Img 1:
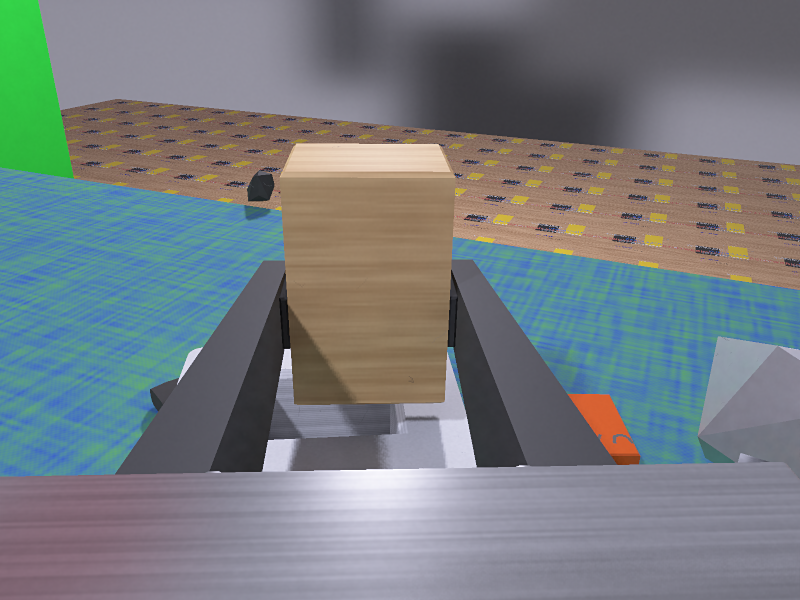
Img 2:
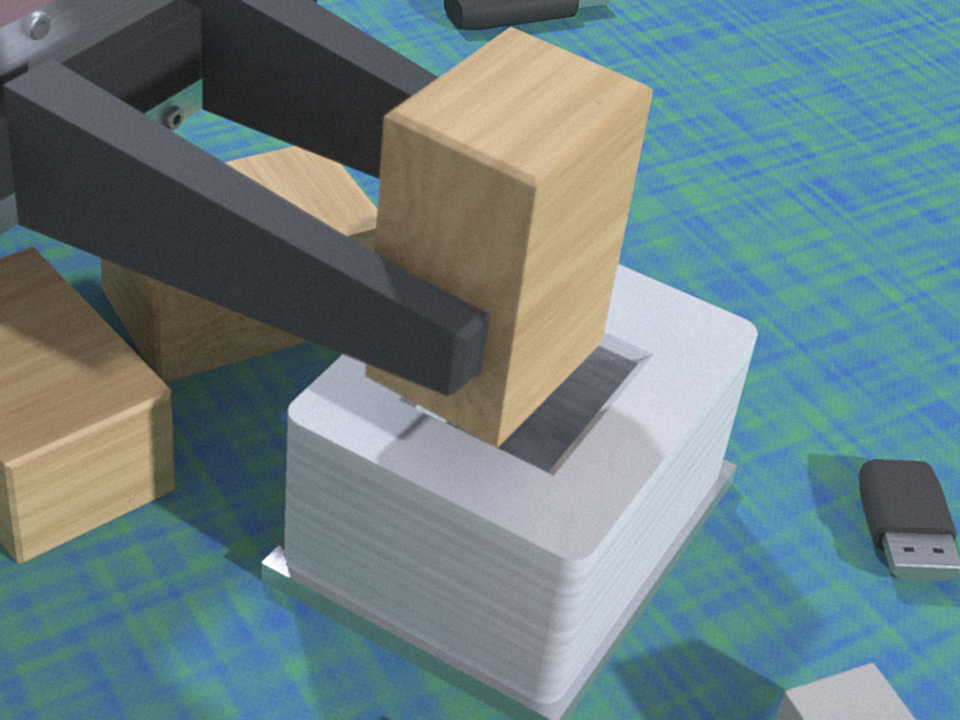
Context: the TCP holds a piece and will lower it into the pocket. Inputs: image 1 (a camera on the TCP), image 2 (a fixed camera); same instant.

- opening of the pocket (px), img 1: (326, 399)
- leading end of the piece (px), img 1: (369, 375)
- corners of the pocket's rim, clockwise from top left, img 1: (262, 373), (390, 368), (399, 428), (251, 435)
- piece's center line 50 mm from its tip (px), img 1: (368, 182)
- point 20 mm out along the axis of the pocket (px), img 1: (324, 332)
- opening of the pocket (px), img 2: (529, 376)
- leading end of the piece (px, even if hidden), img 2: (485, 362)
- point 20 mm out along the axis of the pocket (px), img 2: (542, 293)
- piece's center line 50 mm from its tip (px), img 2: (518, 128)
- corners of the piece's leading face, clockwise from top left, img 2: (372, 380), (477, 287), (594, 346), (494, 446)
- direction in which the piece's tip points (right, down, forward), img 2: [-0.10, 0.74, 0.66]
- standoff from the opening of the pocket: 9.4 mm
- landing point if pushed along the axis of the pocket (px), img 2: (480, 401)
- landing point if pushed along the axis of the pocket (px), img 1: (369, 406)
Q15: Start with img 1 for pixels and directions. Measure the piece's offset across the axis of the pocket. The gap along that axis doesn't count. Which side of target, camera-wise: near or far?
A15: Near.
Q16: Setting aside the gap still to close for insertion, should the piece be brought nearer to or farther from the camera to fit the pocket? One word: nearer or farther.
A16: farther
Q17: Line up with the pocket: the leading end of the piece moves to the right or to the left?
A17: left
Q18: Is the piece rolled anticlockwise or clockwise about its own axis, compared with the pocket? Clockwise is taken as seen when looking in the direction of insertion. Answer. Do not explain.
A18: clockwise
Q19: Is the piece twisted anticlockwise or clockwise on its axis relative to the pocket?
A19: clockwise
